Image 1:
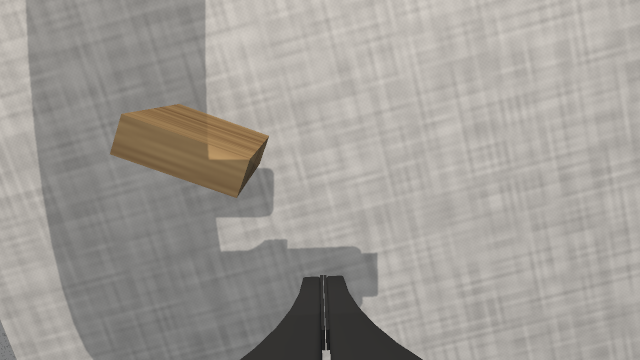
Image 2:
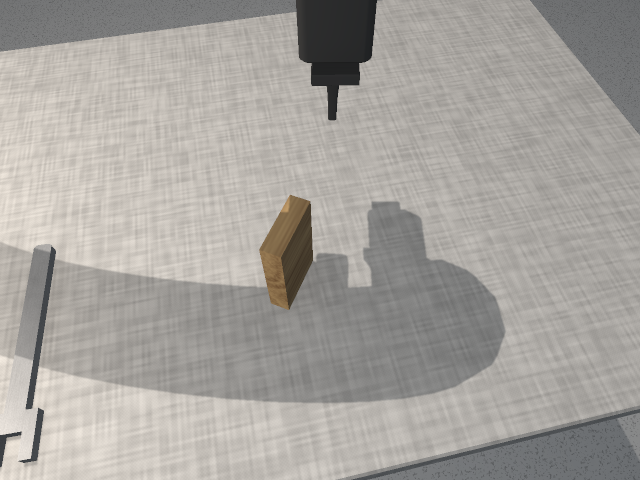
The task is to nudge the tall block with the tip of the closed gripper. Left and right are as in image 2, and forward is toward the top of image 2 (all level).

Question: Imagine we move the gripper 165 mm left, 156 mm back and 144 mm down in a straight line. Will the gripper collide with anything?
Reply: Yes
